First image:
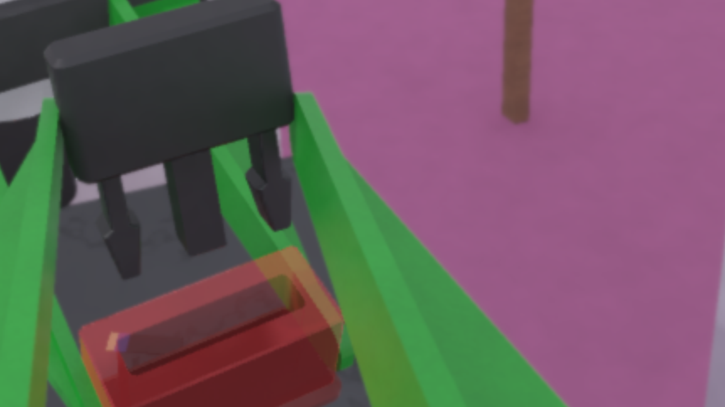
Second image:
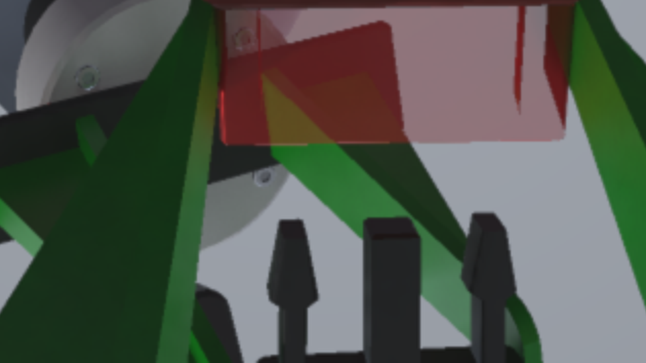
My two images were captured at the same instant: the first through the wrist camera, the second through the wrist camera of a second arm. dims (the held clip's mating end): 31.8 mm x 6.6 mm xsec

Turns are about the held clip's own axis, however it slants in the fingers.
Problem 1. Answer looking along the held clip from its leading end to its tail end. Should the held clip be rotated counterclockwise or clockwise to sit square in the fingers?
Counterclockwise
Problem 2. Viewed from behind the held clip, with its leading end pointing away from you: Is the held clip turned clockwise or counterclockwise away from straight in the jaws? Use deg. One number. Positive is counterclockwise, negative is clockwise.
14
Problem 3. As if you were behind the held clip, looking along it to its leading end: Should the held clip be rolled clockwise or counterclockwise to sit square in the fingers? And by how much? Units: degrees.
14° clockwise
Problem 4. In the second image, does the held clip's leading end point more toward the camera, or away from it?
Toward
